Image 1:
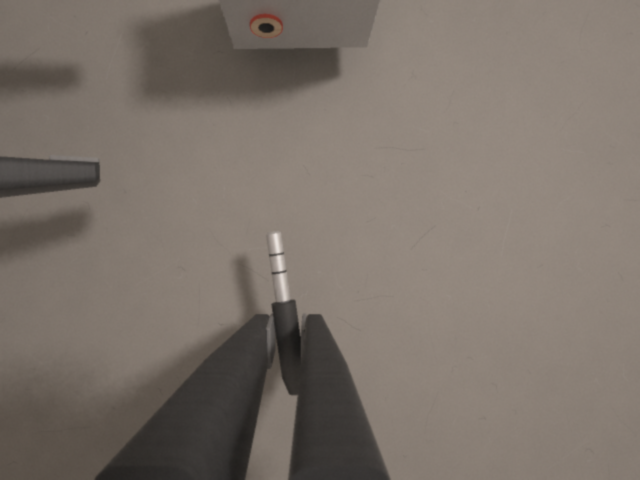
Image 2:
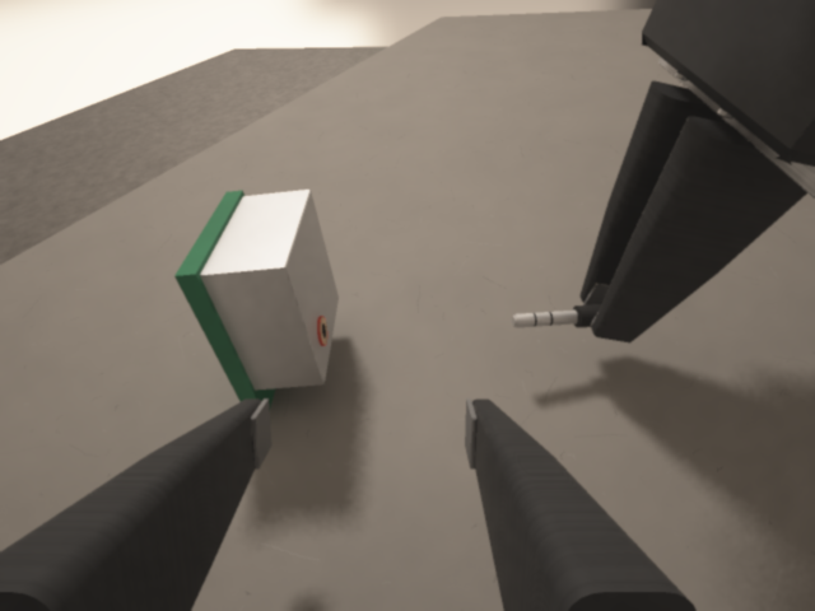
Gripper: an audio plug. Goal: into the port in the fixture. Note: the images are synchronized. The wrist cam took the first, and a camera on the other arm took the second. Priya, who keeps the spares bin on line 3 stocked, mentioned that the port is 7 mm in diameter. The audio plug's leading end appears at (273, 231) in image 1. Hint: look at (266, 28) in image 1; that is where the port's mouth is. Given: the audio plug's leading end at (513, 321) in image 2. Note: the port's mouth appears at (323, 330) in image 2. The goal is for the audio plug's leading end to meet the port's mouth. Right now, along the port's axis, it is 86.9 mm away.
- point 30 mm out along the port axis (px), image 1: (268, 95)
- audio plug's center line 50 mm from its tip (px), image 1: (290, 348)
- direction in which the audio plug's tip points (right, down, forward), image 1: [-0.14, -0.99, -0.04]
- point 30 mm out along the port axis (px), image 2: (388, 325)
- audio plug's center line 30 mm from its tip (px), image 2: (576, 316)
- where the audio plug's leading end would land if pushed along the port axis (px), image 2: (325, 337)
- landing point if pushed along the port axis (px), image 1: (267, 33)
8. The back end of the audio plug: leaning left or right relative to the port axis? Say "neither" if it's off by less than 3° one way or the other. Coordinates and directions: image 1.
right
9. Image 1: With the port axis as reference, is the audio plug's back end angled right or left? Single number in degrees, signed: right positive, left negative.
+6
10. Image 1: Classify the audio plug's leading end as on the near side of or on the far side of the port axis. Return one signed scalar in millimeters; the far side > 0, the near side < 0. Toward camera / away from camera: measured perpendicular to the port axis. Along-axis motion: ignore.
+4.1
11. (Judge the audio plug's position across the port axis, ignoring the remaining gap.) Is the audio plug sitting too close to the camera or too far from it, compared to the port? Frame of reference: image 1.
Too far
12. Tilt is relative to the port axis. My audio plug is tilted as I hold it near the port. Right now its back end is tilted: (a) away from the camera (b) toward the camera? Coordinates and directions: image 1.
a
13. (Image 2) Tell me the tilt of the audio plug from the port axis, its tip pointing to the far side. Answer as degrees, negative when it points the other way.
-9
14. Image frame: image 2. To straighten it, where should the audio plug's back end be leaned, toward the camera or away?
It should be leaned toward the camera.
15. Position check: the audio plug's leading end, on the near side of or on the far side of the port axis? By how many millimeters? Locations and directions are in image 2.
far side, 2.7 mm
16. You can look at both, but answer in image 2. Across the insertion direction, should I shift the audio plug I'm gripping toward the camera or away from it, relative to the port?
I should shift it toward the camera.
